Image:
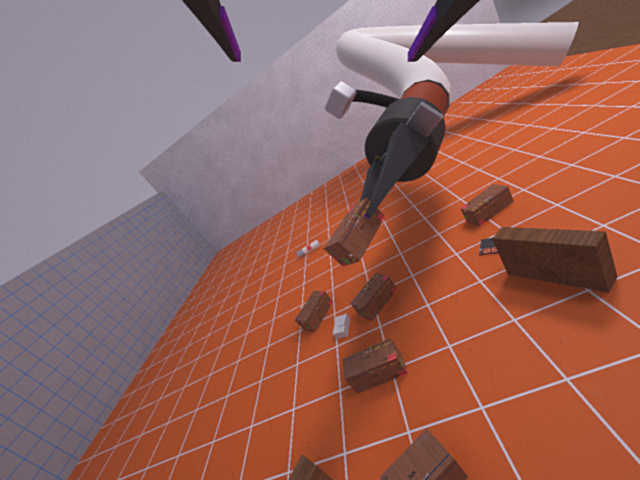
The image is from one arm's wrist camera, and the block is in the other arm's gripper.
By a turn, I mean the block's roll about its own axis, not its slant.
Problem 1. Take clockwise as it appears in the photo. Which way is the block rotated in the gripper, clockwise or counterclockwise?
Clockwise

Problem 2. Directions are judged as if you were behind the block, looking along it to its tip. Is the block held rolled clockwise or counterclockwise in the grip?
Counterclockwise

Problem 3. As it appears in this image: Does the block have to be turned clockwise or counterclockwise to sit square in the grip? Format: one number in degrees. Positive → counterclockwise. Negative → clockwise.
15

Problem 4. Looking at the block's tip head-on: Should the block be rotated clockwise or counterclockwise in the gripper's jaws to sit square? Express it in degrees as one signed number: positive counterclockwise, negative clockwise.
15
